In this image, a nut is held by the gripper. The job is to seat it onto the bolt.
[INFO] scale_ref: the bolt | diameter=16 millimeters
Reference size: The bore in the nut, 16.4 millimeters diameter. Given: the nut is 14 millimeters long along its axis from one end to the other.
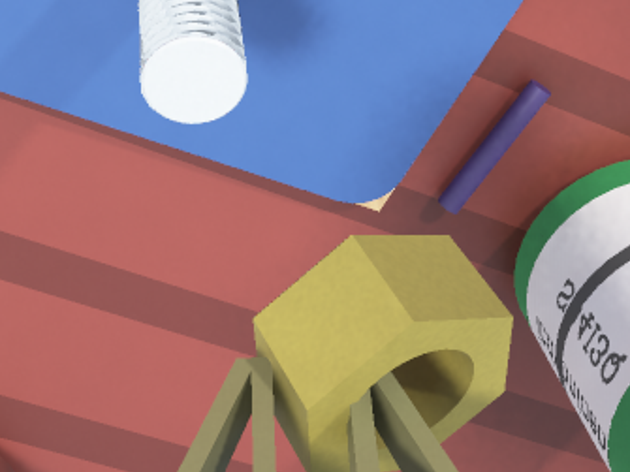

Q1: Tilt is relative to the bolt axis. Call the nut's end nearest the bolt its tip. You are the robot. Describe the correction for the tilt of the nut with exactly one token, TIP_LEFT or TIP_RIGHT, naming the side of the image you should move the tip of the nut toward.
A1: TIP_RIGHT

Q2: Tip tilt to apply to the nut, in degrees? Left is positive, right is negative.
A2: -20°

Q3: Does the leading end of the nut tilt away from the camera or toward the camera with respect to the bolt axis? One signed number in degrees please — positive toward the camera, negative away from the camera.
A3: +9

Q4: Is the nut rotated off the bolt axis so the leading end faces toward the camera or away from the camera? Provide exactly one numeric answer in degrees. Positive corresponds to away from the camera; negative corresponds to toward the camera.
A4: -9

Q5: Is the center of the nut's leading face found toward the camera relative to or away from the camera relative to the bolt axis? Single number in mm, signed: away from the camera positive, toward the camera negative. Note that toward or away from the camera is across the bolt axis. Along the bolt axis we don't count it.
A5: +6
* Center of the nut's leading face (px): [352, 312]
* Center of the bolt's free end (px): [194, 82]
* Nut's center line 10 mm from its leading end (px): [395, 376]
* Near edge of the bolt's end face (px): [187, 41]
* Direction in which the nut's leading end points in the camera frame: [-0.41, -0.59, 0.69]
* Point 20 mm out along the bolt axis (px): [200, 170]
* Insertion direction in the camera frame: [-0.05, -0.57, 0.82]

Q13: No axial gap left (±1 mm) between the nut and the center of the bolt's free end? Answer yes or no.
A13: No
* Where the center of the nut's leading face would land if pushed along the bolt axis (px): [311, 103]
